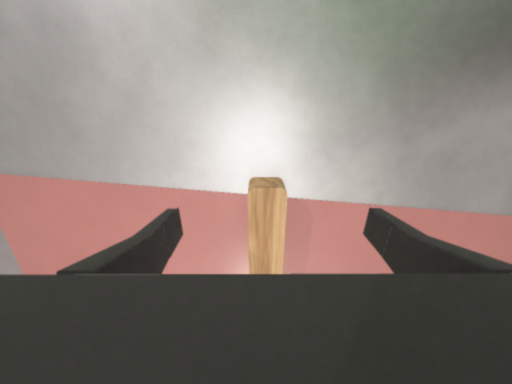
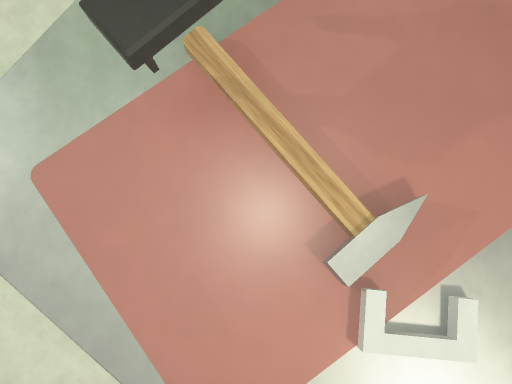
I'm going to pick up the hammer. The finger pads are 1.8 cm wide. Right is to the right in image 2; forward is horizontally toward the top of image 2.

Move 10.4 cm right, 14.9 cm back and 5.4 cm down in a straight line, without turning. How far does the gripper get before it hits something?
About 14.9 cm
